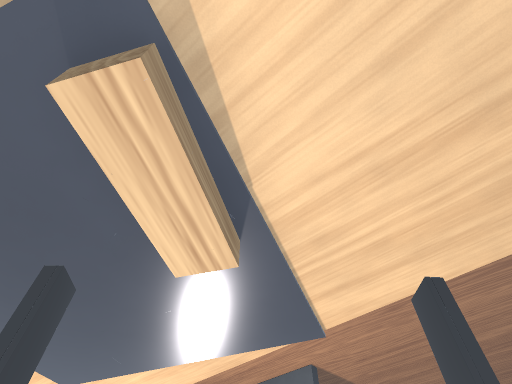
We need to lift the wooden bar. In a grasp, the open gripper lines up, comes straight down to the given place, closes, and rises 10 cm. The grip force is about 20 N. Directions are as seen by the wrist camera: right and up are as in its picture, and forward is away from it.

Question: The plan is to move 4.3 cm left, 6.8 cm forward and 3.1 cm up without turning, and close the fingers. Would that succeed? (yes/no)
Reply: yes
